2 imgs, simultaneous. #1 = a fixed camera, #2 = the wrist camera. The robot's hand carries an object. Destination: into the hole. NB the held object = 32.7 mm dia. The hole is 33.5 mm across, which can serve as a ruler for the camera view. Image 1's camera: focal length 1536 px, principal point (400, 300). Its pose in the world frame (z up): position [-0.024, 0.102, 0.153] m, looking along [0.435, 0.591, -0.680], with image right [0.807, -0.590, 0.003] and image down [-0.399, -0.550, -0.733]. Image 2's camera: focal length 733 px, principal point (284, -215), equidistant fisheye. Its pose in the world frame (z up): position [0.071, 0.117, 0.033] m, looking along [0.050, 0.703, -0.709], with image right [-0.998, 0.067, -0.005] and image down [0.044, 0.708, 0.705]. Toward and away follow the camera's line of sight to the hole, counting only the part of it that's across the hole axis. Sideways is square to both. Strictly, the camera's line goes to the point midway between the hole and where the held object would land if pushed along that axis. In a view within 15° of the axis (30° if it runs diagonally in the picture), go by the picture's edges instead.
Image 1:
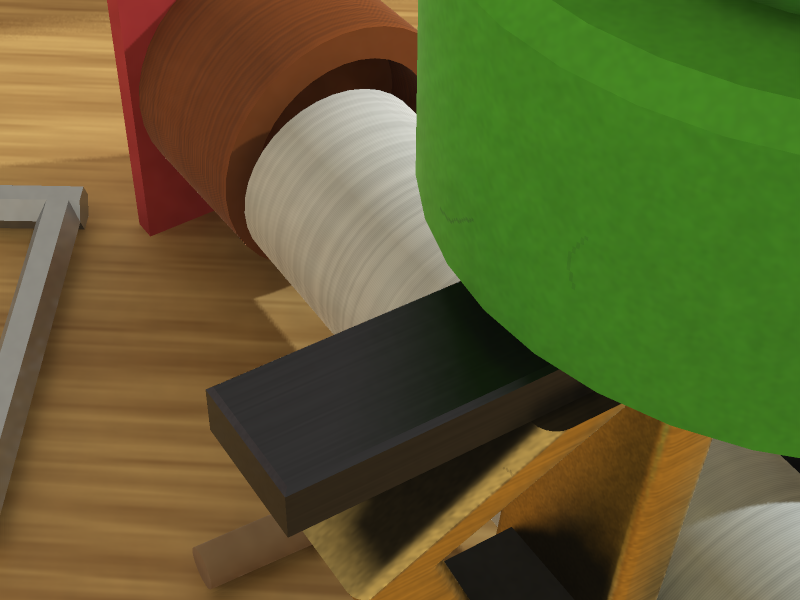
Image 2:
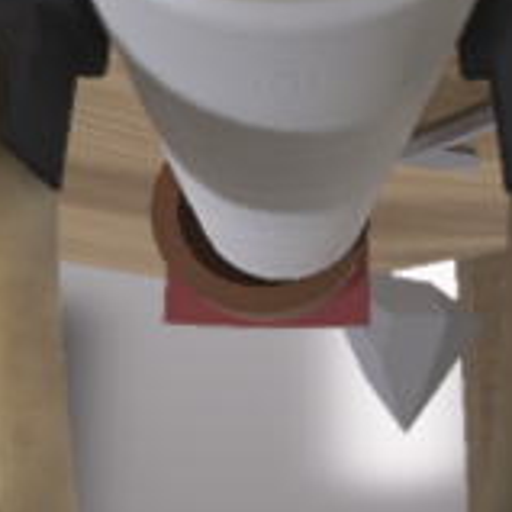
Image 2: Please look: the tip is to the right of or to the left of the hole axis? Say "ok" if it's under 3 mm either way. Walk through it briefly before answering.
Tip at (282, 200), hole at (259, 208)
Gap along the axis ≈ 4.3 mm
Pushed straight in, it lands at (283, 204)
Its miss has a component of 23.8 px to the right
Scale that way ≈ 4.98 px/mm
Offset = 23.8 / 4.98 = 4.8 mm
Final answer: right
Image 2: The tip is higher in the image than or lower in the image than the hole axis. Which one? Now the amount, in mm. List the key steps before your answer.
Tip at (282, 200), hole at (259, 208)
Gap along the axis ≈ 4.3 mm
Pushed straight in, it lands at (283, 204)
Its miss has a component of 3.9 px toward the top of the picture
Scale that way ≈ 4.61 px/mm
Offset = 3.9 / 4.61 = 0.8 mm
Final answer: 0.8 mm higher
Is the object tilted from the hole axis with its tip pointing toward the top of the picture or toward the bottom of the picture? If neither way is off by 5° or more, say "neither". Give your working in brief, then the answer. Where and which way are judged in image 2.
Tip at (282, 200)
50 mm back along its center line: (283, 120)
If it were straight, that would be at (269, 121)
The difference has a component of 0.8 px toward the top of the picture
At about 6.73 px/mm, that's 0.8 / 6.73 = 0.1 mm
Its tail end leans asin(0.1 / 50) = 0° that way
Final answer: neither
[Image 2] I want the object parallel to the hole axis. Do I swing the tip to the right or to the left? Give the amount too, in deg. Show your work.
Tip at (282, 200)
50 mm back along its center line: (283, 120)
If it were straight, that would be at (269, 121)
The difference has a component of 13.4 px to the right
At about 7.36 px/mm, that's 13.4 / 7.36 = 1.8 mm
Its tail end leans asin(1.8 / 50) = 2° that way, so its tip points to the left
Final answer: 2° right
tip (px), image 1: (335, 178)
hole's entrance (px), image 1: (346, 150)
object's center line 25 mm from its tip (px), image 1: (419, 267)
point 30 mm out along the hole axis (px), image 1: (453, 251)
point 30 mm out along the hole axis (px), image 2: (248, 172)
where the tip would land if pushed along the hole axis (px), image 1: (321, 165)
